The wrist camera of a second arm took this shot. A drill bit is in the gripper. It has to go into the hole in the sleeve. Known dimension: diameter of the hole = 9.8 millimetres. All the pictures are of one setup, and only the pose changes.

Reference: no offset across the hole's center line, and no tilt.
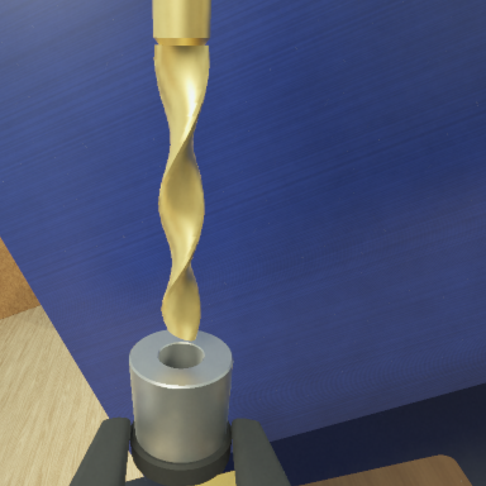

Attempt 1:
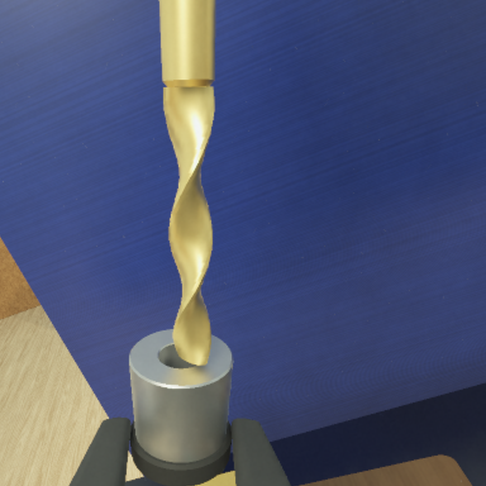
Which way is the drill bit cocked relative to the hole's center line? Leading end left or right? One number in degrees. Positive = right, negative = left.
1.7
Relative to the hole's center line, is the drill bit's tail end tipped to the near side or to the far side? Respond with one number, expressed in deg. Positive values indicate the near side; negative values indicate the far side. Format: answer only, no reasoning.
-6.3
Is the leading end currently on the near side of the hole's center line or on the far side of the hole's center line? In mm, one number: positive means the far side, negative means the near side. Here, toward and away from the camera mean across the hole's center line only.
-2.5
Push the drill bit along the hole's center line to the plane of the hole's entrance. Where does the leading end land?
(192, 361)

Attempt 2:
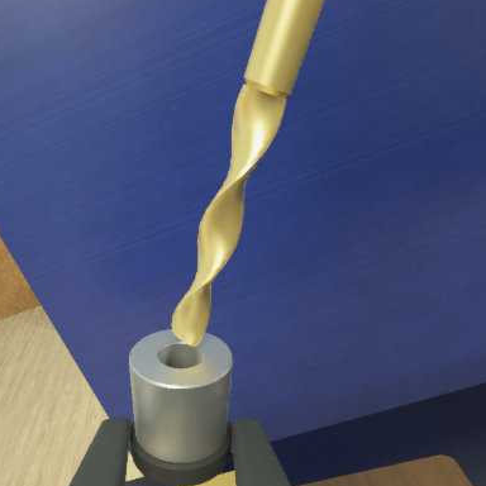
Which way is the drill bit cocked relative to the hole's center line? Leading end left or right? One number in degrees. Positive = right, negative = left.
-15.6
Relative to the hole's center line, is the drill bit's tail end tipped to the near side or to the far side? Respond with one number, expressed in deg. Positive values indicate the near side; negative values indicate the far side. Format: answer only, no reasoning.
-1.0
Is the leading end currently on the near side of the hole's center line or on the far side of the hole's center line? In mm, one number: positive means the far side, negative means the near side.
4.8
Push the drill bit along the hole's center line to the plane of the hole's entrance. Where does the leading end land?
(184, 342)

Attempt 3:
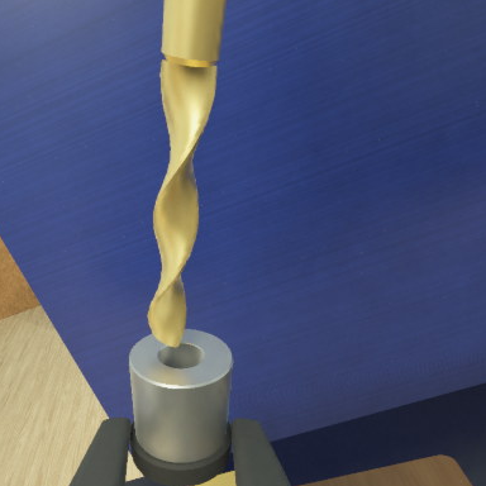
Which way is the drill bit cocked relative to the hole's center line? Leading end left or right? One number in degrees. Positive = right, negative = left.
-5.4
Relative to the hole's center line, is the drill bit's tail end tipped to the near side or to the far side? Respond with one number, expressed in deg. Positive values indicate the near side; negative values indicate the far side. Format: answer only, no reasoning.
4.7
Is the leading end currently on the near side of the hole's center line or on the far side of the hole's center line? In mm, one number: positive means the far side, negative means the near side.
0.5
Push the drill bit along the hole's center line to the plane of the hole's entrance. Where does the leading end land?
(165, 353)

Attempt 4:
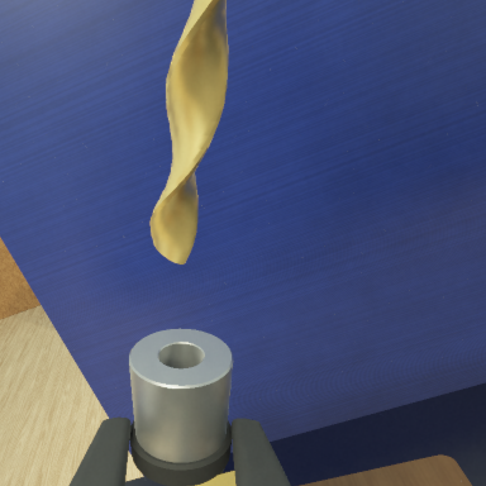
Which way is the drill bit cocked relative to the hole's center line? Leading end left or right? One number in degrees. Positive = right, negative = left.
-8.9
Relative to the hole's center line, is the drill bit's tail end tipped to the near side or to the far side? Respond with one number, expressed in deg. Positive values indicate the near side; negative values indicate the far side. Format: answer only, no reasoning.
15.2
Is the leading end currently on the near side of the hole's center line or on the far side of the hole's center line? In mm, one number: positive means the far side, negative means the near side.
-3.3
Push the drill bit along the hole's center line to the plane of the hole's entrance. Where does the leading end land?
(171, 363)
